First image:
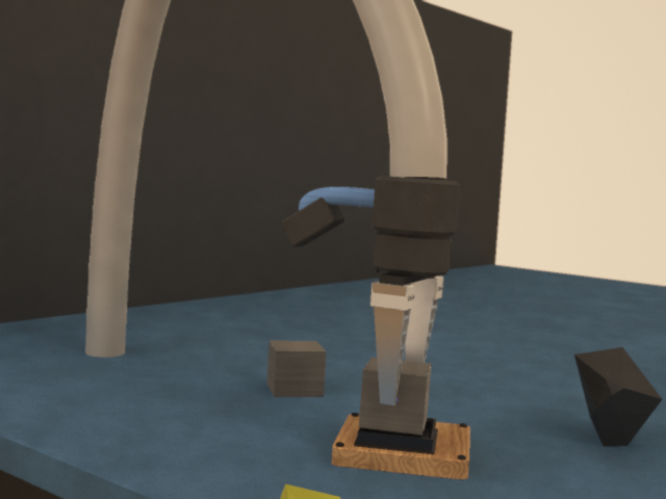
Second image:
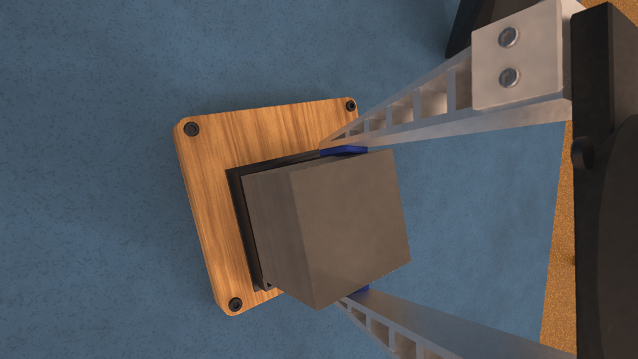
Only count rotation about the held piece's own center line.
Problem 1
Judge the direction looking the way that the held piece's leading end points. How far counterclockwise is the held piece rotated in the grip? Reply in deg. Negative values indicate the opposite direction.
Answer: 12.6
